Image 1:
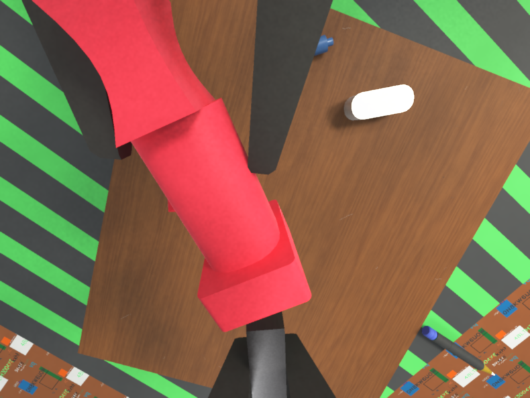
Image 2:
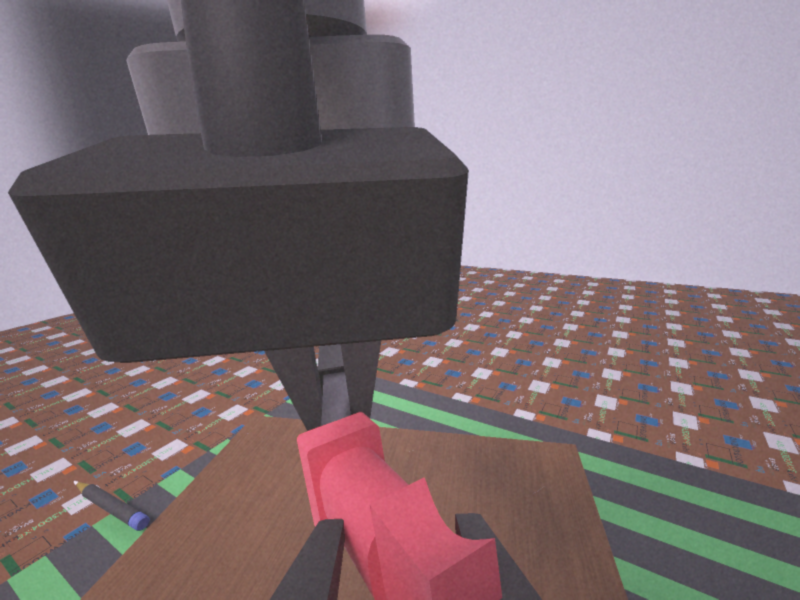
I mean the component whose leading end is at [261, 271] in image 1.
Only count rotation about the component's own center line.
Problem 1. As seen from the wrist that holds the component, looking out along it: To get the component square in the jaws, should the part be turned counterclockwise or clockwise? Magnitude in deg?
Clockwise, 7.8 degrees

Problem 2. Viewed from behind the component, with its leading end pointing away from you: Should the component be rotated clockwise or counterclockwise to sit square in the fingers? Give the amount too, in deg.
Clockwise, 7.8 degrees
